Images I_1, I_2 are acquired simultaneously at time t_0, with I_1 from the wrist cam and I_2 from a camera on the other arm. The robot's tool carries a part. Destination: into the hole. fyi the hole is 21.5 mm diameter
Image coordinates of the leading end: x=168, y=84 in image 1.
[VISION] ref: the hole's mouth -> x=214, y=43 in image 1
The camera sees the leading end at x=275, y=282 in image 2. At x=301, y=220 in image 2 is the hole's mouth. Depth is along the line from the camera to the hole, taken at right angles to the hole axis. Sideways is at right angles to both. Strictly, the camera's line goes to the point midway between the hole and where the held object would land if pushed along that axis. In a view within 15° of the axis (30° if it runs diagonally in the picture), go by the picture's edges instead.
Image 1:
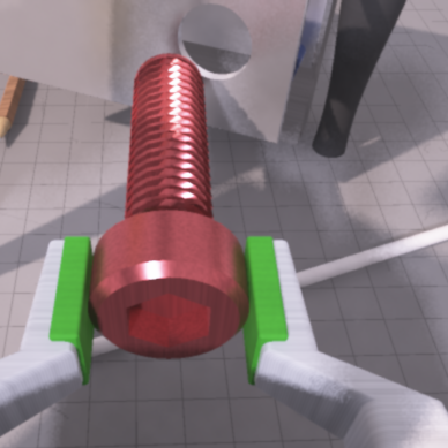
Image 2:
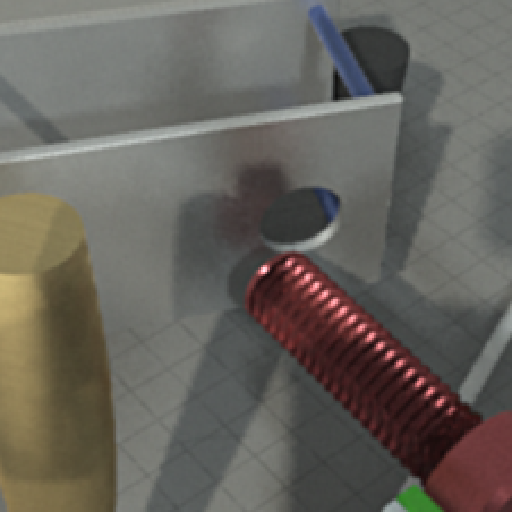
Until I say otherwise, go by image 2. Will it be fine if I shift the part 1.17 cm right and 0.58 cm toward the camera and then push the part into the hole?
Not yet. Tilt the part's back end 20° left and 7° toward the camera, pivoting on its leading end. Then make that move, and slide it straight in.
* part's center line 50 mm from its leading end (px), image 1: x=168, y=207
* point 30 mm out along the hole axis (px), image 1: x=174, y=100
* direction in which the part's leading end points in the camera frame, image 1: [0.00, -0.77, 0.64]
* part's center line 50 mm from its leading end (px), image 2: x=416, y=416
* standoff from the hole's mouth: 0.99 cm
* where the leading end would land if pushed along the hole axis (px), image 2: x=263, y=254
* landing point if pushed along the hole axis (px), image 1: x=181, y=66
